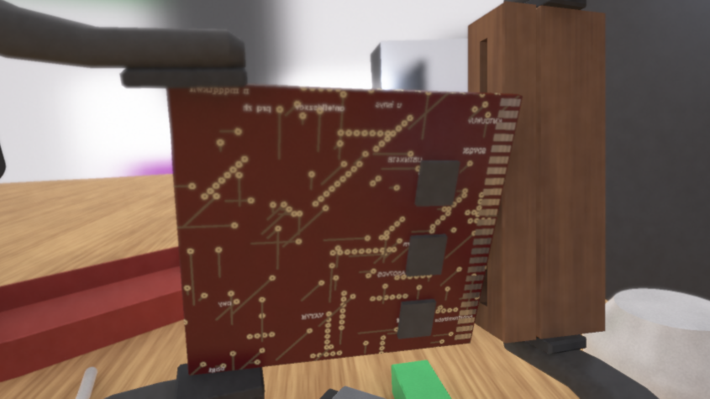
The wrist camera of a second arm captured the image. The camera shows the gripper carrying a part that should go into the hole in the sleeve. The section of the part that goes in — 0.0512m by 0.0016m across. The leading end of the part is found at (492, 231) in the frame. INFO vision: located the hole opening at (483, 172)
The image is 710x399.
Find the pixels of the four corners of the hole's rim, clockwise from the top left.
(479, 41), (487, 37), (487, 306), (479, 302)
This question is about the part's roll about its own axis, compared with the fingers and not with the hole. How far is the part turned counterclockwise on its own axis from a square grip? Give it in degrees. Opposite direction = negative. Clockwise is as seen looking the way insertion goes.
0.1
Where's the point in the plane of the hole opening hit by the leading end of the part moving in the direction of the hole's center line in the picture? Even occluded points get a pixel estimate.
(494, 231)
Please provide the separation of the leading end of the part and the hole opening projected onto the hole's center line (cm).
0.06 cm
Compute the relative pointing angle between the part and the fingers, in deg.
4.4°
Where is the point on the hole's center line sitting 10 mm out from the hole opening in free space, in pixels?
(437, 172)
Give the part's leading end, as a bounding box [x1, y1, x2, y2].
[467, 97, 522, 340]
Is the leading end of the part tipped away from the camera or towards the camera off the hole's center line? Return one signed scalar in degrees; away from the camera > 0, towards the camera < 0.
-1.4
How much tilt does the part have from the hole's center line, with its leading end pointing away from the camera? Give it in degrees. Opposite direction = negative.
-1.4
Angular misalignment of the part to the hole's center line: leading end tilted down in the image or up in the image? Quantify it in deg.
Up, 0.4°
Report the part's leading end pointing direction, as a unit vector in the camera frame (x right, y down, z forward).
[0.97, -0.01, 0.23]
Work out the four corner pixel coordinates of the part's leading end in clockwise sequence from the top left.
(517, 97), (522, 99), (471, 340), (467, 335)
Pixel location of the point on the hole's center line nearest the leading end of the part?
(480, 172)
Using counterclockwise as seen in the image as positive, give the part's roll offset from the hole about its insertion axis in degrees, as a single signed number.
-20.3
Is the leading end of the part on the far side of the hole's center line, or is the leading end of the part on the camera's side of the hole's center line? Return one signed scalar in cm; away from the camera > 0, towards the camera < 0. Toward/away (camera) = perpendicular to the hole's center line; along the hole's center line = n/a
-0.29
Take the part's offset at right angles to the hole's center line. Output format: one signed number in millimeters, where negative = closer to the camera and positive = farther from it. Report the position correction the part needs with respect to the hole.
2.9
